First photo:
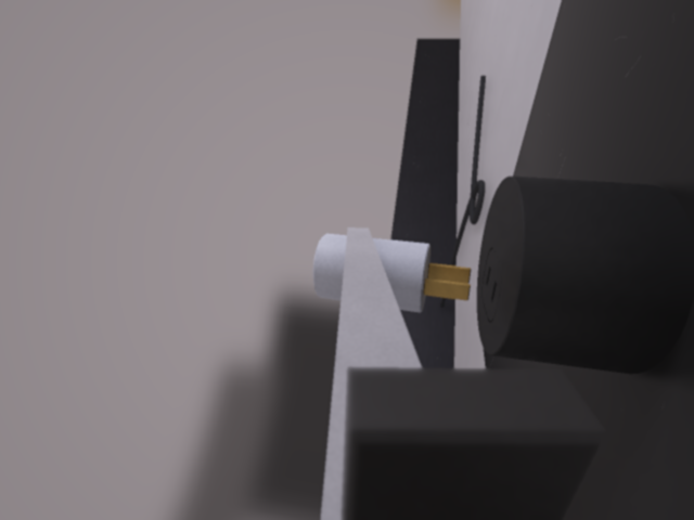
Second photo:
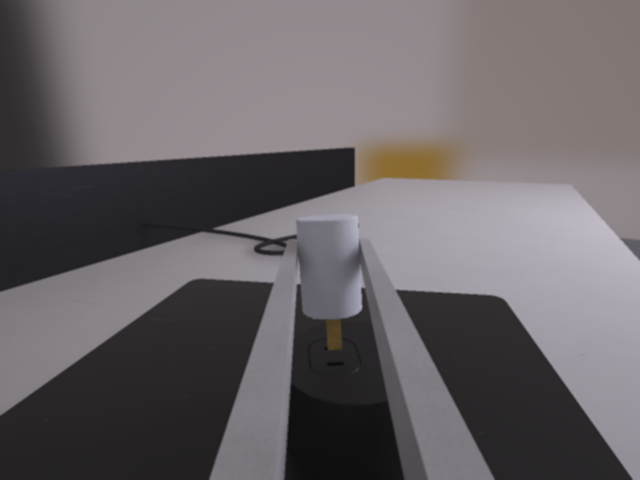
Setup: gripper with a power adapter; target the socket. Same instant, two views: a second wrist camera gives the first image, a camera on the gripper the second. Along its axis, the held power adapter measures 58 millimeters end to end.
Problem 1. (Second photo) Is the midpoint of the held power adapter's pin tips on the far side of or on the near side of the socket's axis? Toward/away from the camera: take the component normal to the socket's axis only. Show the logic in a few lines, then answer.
The second photo: tip at (334, 343), socket at (333, 355)
The first photo: tip at (470, 283), socket at (490, 283)
Let g be the gap along the axis, d the offset away from the second photo's camera, and s the offset to the right in the second photo
s ≈ 0.3 mm
In the second photo it looks 5.3 mm out along the axis: 0.83 g + 0.56 d = 5.3
In the first photo it looks 0.8 mm across the axis (down is positive): -0.52 d - 0.85 s = 0.8
Solving: g = 7.8 mm, d = -2.0 mm
Answer: Near side
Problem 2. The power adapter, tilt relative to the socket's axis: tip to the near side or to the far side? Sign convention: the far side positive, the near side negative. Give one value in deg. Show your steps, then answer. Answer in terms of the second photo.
If it were straight, the power adapter would be seen about 58° from end-on
It's seen about 64° from end-on
Its back end leans 64 - 58 = 6° to the far side, so its tip points to the near side
Answer: -6
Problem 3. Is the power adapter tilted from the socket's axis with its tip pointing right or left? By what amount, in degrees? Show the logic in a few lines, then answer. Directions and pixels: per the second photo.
Tip at (334, 343)
50 mm back along its center line: (327, 235)
If it were straight, that would be at (333, 238)
The difference has a component of 5.4 px left
At about 2.33 px/mm, that's 5.4 / 2.33 = 2.3 mm
Its back end leans asin(2.3 / 50) = 3° that way, so its tip points right
Answer: Right, 3°
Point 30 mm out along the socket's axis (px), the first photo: (410, 275)
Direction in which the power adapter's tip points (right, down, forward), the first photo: [0.96, 0.11, -0.27]
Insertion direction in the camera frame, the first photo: [0.98, 0.10, -0.15]
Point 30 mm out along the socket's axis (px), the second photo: (333, 297)
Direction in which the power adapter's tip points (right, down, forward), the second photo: [0.06, 0.99, 0.16]
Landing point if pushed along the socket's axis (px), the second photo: (334, 358)
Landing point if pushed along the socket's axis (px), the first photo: (491, 286)
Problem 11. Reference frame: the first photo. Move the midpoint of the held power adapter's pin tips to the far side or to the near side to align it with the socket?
Far side
